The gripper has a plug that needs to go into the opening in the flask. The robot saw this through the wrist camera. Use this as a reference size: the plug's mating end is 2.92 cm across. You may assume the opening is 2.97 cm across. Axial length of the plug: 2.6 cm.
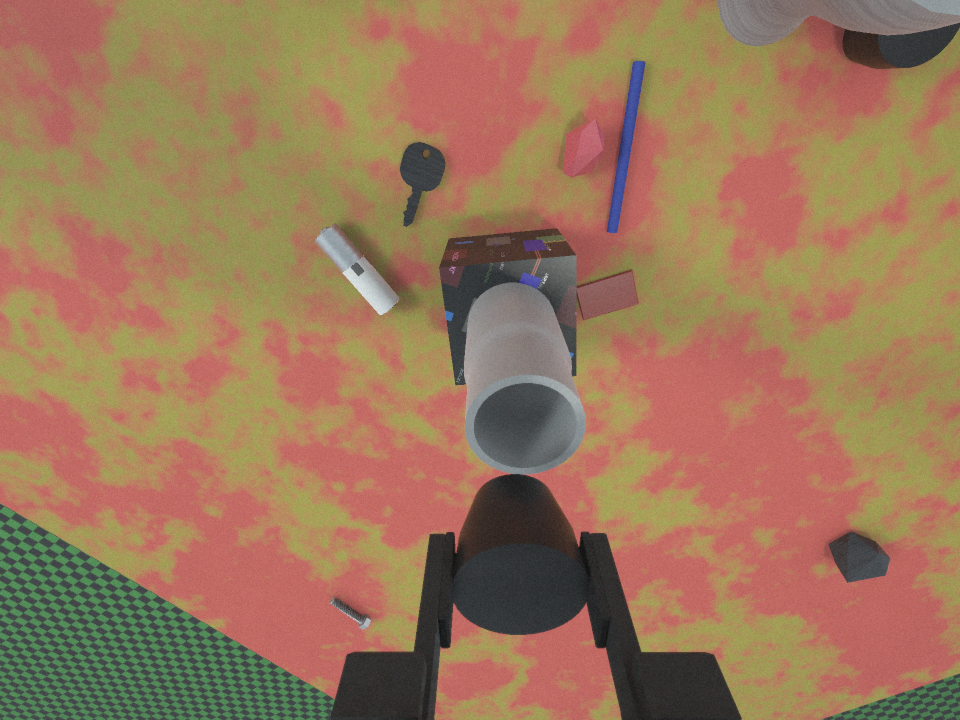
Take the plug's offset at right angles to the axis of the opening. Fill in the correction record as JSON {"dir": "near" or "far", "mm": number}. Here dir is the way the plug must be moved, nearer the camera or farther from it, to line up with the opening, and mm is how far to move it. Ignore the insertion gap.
{"dir": "near", "mm": 14.9}
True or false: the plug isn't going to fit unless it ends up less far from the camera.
True
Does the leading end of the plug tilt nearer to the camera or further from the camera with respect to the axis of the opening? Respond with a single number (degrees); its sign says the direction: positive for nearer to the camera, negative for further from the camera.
0
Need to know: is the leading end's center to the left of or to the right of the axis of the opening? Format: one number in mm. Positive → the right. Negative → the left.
-5.4
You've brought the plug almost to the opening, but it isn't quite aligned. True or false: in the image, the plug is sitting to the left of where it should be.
True
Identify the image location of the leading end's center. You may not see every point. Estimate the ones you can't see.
(513, 505)
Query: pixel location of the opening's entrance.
(525, 427)
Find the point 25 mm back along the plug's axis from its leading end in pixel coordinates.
(519, 587)
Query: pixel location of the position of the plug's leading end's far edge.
(517, 534)
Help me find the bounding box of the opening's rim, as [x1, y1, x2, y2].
[473, 383, 576, 467]
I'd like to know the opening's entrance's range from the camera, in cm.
13.4 cm
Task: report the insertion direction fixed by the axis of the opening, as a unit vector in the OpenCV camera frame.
[0.01, -0.45, 0.89]
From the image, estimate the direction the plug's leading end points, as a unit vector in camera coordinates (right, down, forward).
[0.01, -0.45, 0.89]
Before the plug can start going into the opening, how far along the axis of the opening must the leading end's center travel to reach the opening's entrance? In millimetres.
14.9 mm
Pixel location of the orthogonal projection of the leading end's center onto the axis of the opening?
(529, 461)
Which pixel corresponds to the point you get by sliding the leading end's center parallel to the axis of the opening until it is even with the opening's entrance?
(511, 469)
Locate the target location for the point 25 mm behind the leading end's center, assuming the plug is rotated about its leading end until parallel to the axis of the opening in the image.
(519, 587)
